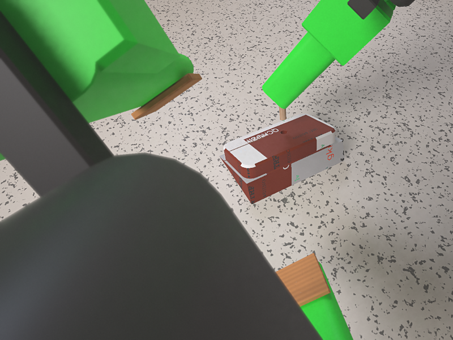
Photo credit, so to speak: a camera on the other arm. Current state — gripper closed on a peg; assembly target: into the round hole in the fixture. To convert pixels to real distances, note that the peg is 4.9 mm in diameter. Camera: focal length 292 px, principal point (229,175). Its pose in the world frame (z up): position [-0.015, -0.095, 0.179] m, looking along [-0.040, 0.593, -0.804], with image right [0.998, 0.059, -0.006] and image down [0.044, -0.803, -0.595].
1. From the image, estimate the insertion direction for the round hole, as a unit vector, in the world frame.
[0.17, -0.28, -0.94]
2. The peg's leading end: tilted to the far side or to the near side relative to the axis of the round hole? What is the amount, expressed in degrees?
Can't tell exactly from this view: probably between 38° to the near side and 4° to the far side. I'd look again from closer, or from another side.
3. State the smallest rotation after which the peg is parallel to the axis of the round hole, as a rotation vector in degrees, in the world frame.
[1, 0, 0]
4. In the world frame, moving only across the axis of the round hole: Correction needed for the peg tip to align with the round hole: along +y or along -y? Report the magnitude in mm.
0.0 mm
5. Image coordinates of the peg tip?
(283,118)
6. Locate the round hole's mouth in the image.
(283,132)
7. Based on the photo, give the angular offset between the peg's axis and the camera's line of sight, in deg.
64°
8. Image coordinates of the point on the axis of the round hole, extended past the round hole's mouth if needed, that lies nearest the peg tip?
(283,118)
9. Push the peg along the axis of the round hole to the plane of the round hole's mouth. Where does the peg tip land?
(283,132)
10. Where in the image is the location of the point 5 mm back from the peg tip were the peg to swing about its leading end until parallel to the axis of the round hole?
(282,112)
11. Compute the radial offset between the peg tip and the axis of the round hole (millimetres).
0.0 mm
